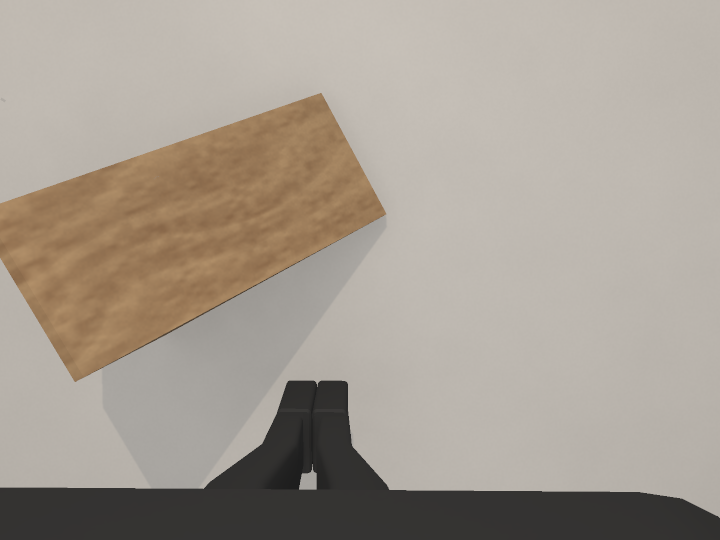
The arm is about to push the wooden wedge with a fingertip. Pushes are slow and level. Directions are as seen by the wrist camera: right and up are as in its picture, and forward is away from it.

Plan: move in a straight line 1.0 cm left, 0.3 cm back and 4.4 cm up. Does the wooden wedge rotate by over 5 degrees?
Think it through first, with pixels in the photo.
The push goes from [317, 409] to [277, 235].
In the photo, it goes mostly up.
The center of mass is at [191, 235].
The push's line passes right of the center of mass.
Pushing up, right of the center of mass, turns it counterclockwise.
Answer: Yes

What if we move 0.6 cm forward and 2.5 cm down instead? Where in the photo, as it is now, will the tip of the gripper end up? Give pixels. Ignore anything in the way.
[319, 498]

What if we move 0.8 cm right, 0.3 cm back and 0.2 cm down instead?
[348, 420]

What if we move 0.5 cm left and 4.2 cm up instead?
[298, 244]

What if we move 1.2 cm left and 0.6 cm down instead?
[268, 432]

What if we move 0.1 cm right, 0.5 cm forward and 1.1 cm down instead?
[322, 443]
